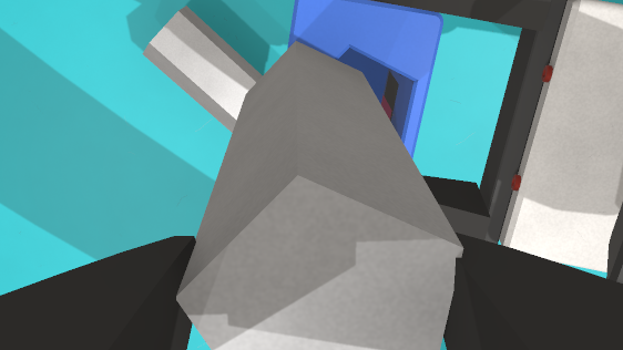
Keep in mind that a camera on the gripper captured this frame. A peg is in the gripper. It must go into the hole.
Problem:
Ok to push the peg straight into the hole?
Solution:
Not yet. Shift the peg 1.57 cm right and 0.26 cm toward the bottom of the picture. Then push it straight in.

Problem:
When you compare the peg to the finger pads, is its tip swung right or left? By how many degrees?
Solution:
1.4° left

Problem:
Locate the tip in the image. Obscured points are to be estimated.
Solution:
(307, 101)

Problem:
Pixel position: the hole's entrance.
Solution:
(357, 109)

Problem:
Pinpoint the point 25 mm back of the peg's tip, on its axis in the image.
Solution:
(309, 123)

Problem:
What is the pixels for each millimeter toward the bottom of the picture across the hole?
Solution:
3.1

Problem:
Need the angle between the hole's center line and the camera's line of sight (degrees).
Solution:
14.7

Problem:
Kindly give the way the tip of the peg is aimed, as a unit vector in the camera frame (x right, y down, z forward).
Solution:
[-0.01, -0.30, 0.95]

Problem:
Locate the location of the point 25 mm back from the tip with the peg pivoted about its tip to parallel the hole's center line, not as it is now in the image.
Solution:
(307, 123)

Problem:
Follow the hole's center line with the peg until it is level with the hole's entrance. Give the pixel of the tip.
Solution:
(307, 100)

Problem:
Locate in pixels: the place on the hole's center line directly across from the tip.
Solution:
(358, 109)

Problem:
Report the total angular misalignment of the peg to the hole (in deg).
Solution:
1.3
